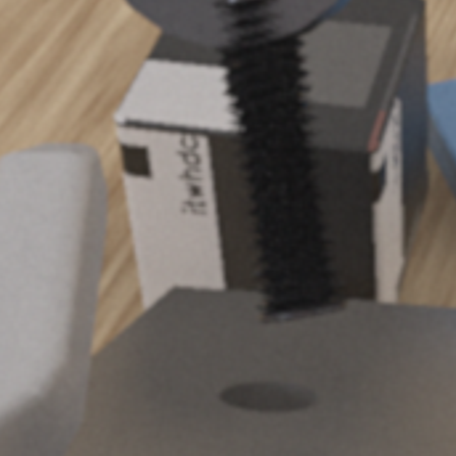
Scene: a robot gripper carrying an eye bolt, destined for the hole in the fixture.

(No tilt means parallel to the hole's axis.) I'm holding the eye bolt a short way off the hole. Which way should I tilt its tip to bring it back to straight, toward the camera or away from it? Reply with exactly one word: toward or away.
away
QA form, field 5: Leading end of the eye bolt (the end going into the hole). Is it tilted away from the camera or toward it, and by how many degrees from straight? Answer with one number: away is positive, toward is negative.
-10°
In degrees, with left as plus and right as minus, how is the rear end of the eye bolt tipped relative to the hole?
+12°
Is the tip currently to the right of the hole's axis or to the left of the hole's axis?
right
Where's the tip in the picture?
(304, 314)
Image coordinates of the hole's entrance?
(269, 396)
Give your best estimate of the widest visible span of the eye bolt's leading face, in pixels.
92
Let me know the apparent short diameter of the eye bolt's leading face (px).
7
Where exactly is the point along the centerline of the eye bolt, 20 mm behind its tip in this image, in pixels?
(273, 125)
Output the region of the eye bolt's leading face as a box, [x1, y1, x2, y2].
[258, 306, 349, 323]
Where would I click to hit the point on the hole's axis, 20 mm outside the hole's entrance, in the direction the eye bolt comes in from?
(277, 208)
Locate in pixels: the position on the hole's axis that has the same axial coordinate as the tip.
(272, 311)
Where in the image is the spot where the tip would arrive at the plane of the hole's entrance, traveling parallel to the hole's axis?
(300, 400)
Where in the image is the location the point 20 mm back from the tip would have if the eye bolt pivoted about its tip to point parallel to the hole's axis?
(312, 124)
